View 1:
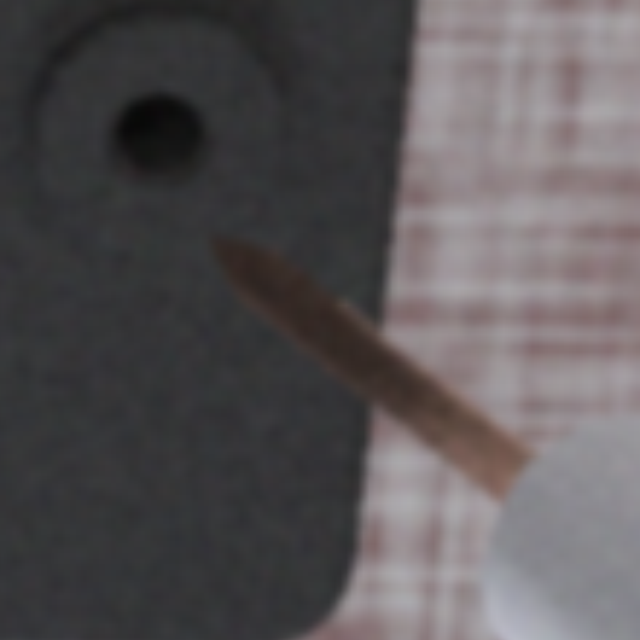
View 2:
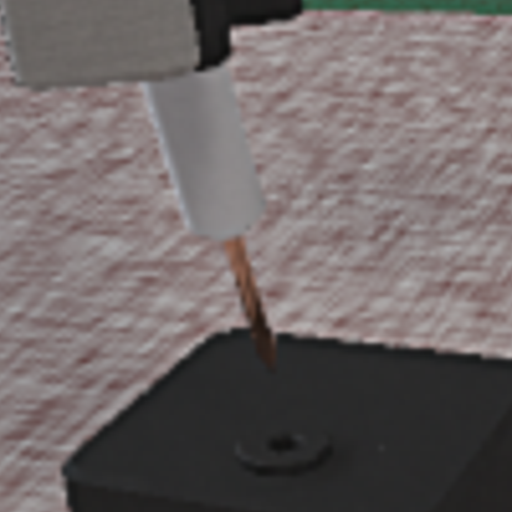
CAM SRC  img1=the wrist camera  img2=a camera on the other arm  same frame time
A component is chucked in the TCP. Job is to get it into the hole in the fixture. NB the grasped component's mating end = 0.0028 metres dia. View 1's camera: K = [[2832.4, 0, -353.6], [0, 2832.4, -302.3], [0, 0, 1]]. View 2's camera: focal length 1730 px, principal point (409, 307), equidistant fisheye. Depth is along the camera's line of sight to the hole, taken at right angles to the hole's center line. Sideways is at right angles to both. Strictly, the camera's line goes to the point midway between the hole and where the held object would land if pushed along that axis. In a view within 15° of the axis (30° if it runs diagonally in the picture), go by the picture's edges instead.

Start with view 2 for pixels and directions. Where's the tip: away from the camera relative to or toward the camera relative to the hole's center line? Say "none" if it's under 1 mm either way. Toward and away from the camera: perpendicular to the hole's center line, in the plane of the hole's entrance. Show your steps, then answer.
View 2: tip at (272, 371), hole at (283, 442)
View 1: tip at (210, 238), hole at (160, 137)
Let g be the gap along the axis, d the offset away from view 2's camera, and s the offset to the right in view 2
s ≈ -0.5 mm
In view 2 it looks 10.1 mm out along the axis: 0.89 g + 0.45 d = 10.1
In view 1 it looks 0.2 mm across the axis (right is positive): -1.0 d - 0.01 s = 0.2
Solving: g = 11.4 mm, d = -0.2 mm
Answer: none
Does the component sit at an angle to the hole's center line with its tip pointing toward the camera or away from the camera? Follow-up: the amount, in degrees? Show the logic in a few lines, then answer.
If it were straight, the component would be seen about 65° from end-on
It's seen about 48° from end-on
Its back end leans 65 - 48 = 17° toward the camera, so its tip points away from the camera
Answer: away, 17 degrees
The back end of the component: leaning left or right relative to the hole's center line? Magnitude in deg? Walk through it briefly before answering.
Tip at (272, 371)
30 mm back along its center line: (223, 207)
If it were straight, that would be at (253, 170)
The difference has a component of 32.9 px left
At about 7.52 px/mm, that's 32.9 / 7.52 = 4.4 mm
Its back end leans asin(4.4 / 30) = 8° that way, so its tip points right
Answer: left, 8 degrees
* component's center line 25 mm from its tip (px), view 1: (532, 489)
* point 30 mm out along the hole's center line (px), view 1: (289, 419)
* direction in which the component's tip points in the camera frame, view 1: [-0.34, -0.23, 0.91]
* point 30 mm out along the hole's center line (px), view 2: (264, 248)
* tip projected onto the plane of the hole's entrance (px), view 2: (280, 443)
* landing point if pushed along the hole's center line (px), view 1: (167, 144)
